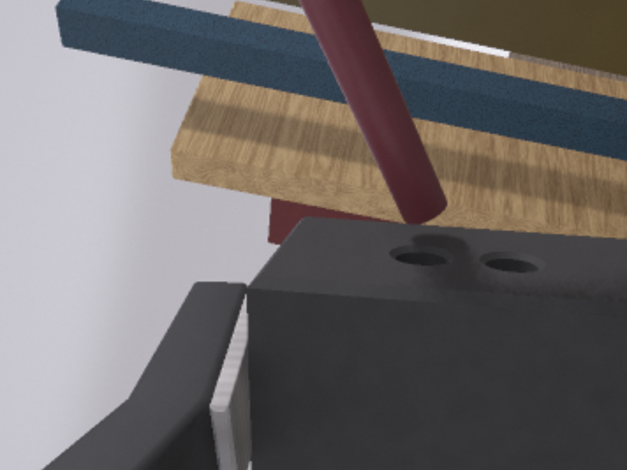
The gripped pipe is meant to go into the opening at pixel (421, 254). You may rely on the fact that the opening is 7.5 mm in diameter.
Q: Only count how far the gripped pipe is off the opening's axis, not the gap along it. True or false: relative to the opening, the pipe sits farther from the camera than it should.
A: True

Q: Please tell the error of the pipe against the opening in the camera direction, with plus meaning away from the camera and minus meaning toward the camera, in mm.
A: +8 mm

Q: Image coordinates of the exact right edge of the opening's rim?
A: (448, 256)

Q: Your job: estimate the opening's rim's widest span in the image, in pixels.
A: 53 px

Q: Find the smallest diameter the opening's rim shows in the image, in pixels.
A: 16 px

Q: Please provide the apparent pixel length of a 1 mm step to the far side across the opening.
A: 2.2

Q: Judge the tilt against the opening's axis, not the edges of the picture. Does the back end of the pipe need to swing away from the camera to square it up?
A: Yes

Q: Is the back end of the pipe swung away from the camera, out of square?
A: No

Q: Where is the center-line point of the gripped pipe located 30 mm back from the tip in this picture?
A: (339, 21)

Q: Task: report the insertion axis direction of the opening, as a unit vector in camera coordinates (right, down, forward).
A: [-0.04, 0.93, 0.36]

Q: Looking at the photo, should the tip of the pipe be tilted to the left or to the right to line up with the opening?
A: To the left.

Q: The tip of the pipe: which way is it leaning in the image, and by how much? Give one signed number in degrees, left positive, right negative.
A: -24°

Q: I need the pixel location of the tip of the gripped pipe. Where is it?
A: (424, 209)

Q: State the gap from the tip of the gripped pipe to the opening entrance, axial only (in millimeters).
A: 4 mm

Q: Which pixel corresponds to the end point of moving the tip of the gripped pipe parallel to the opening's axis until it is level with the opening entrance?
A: (423, 238)
